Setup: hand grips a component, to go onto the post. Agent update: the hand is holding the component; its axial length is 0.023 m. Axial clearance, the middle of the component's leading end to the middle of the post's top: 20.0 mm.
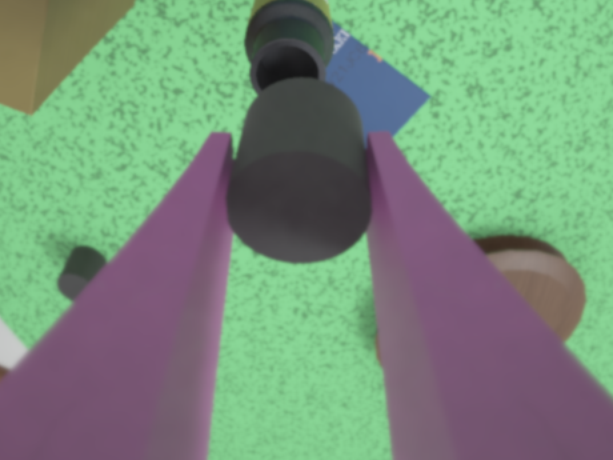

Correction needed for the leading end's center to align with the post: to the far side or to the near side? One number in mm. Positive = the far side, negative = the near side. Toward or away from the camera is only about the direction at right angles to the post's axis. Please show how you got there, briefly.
Leading end at (303, 130), post at (287, 75)
Gap along the axis ≈ 20.0 mm
Pushed straight on, it lands at (302, 85)
Its miss has a component of 9.8 px to the far side
Scale that way ≈ 4.25 px/mm
Offset = 9.8 / 4.25 = 2.3 mm
So: -2.3

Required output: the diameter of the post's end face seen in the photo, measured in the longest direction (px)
77 px

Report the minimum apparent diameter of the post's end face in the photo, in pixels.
70 px

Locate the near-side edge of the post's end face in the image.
(288, 38)
